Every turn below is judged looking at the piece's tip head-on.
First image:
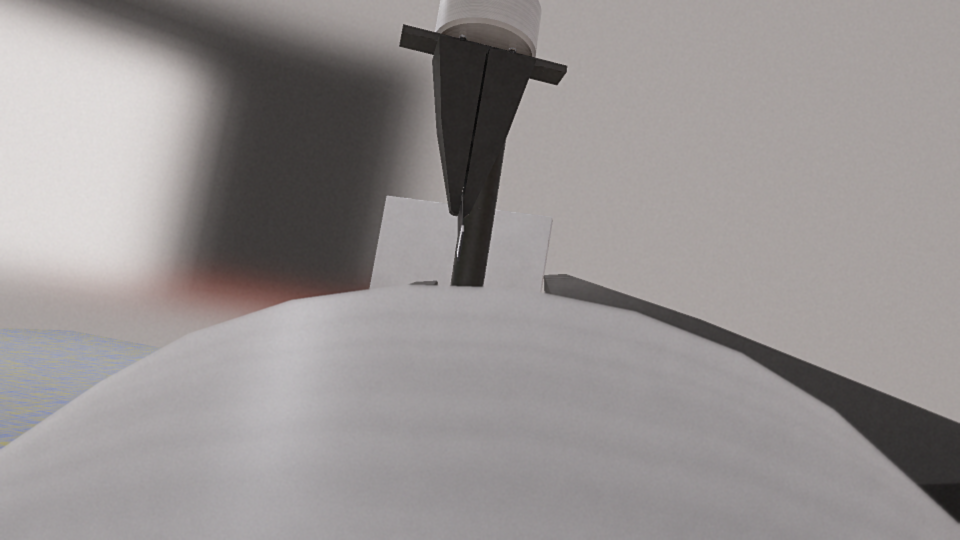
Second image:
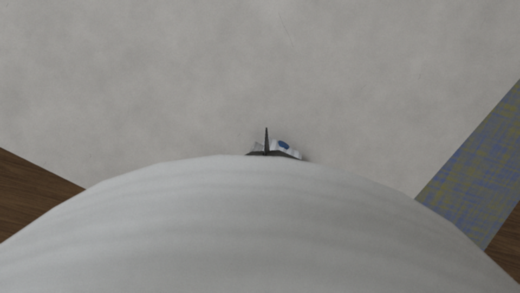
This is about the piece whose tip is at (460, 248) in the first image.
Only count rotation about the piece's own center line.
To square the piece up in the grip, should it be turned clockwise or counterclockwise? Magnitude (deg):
5.5° clockwise
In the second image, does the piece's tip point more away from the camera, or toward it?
Away
